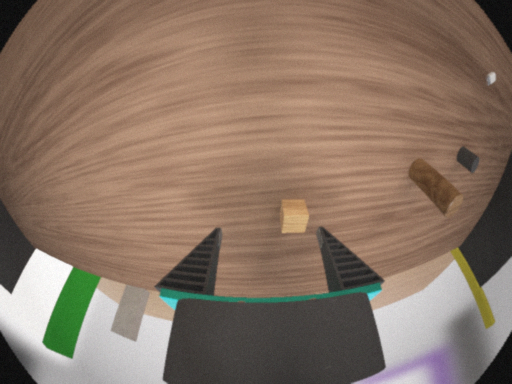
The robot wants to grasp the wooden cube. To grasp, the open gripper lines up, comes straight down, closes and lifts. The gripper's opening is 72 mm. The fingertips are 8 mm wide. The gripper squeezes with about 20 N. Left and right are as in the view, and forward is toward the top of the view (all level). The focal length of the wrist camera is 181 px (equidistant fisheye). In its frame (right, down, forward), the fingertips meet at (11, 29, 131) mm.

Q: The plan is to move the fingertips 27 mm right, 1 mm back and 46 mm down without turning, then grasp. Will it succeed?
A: No.
